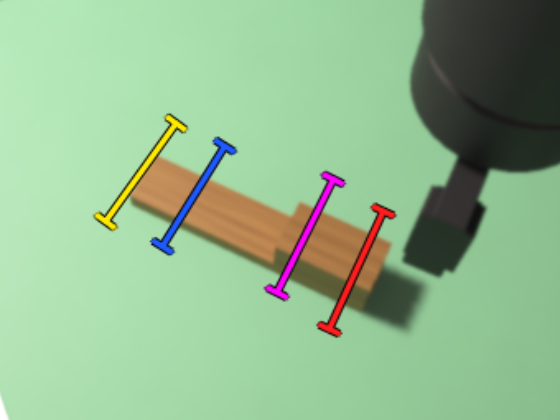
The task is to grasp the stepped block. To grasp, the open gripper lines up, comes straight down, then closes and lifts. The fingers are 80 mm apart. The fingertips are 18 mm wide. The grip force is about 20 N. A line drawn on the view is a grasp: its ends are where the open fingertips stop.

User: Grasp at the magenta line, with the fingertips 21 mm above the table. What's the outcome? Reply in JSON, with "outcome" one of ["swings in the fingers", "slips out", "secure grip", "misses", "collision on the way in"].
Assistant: {"outcome": "secure grip"}
